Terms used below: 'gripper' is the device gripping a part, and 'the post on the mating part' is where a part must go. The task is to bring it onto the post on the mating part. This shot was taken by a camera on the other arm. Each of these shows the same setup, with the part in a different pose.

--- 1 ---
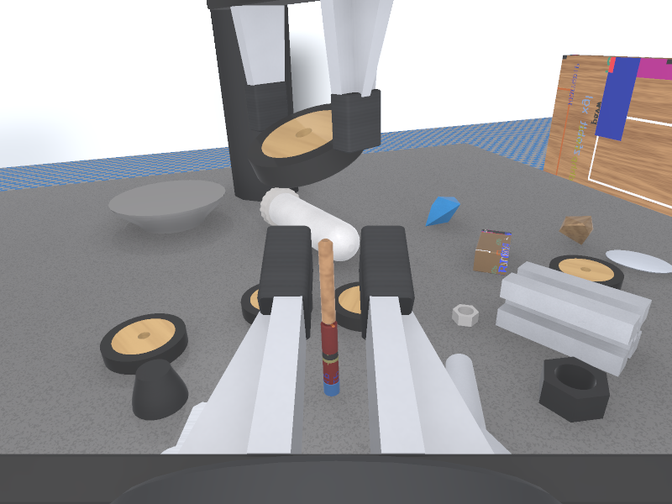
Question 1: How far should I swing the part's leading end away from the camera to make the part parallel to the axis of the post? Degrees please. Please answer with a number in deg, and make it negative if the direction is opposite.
-13.4
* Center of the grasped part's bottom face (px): (312, 154)
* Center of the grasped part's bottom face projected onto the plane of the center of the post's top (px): (316, 239)

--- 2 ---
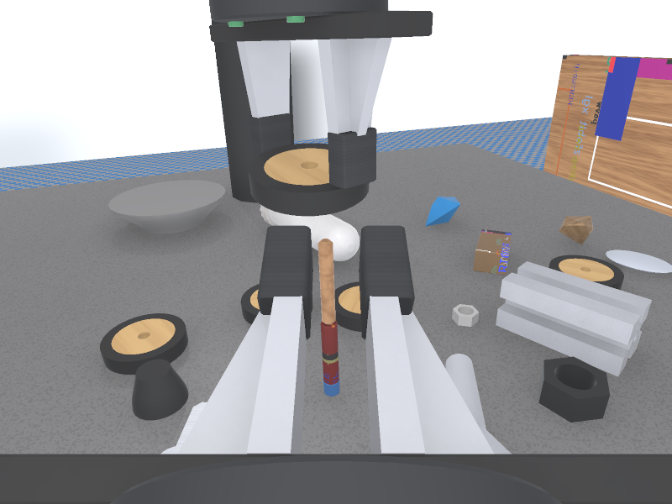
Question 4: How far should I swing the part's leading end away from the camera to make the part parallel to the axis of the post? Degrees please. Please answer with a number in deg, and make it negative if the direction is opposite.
-8.9
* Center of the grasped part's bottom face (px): (310, 188)
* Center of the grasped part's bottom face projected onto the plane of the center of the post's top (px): (313, 244)

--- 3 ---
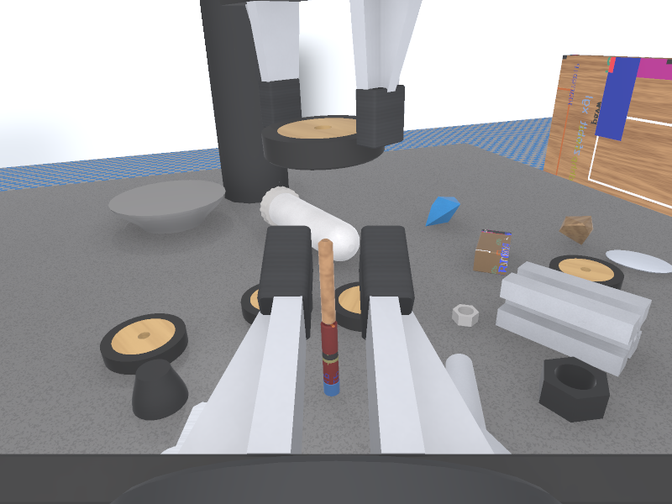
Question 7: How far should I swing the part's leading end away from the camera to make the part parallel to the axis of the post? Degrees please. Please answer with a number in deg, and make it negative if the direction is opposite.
-2.0
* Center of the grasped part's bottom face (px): (324, 152)
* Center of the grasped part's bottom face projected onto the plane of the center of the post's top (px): (328, 241)

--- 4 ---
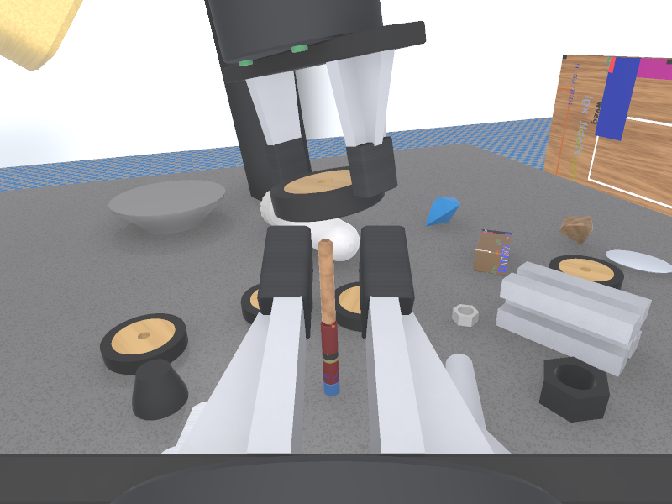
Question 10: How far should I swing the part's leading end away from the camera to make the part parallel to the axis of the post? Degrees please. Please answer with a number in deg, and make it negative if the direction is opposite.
3.8
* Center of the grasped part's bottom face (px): (329, 203)
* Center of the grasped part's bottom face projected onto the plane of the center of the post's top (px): (330, 237)

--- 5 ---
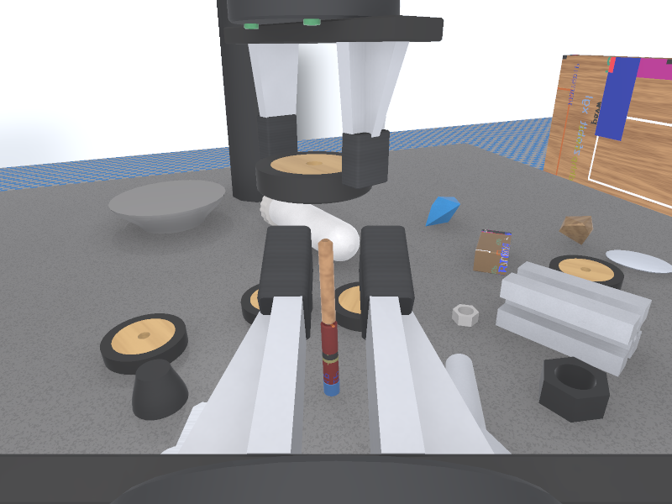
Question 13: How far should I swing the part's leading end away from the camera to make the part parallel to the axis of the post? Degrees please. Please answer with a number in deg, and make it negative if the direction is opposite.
1.3
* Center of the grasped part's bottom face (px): (314, 186)
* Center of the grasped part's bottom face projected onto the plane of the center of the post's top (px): (317, 239)

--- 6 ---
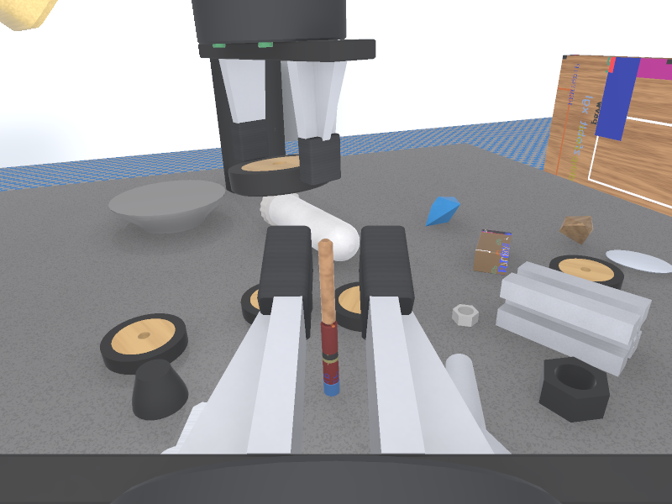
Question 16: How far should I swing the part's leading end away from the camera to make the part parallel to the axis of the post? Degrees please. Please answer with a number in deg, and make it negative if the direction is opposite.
5.1
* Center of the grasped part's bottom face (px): (282, 183)
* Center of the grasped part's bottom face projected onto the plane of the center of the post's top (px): (285, 220)

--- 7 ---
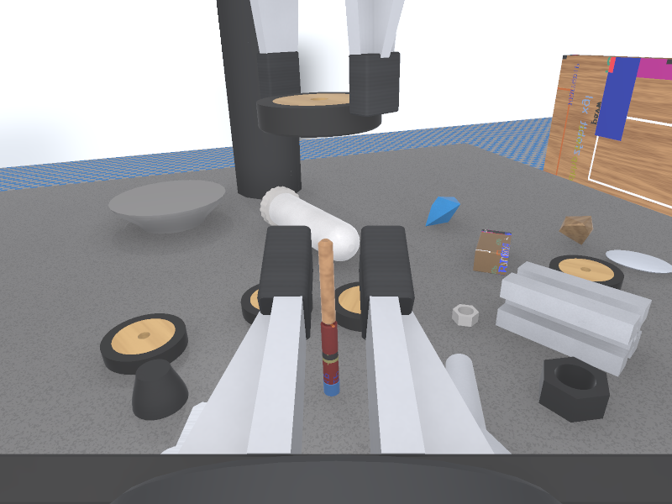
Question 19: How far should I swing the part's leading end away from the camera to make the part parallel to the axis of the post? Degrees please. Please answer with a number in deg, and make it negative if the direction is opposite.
0.0
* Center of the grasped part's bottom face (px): (320, 125)
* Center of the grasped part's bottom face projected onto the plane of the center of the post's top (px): (325, 240)

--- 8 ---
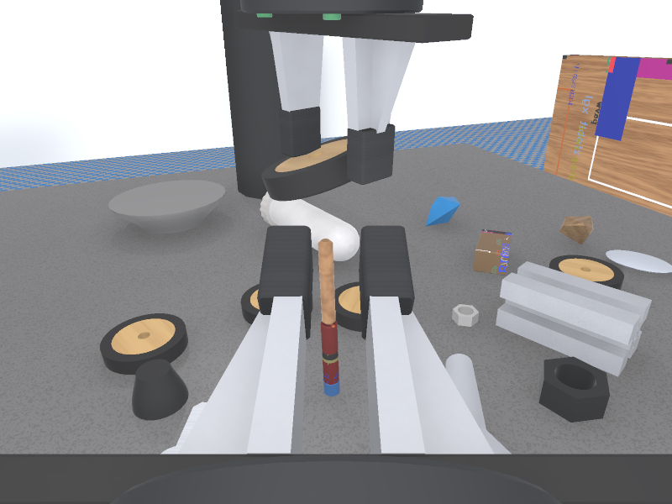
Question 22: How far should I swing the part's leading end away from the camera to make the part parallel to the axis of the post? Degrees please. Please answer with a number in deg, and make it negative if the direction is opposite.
2.5
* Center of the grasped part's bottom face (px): (323, 177)
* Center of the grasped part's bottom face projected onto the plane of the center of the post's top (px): (326, 238)
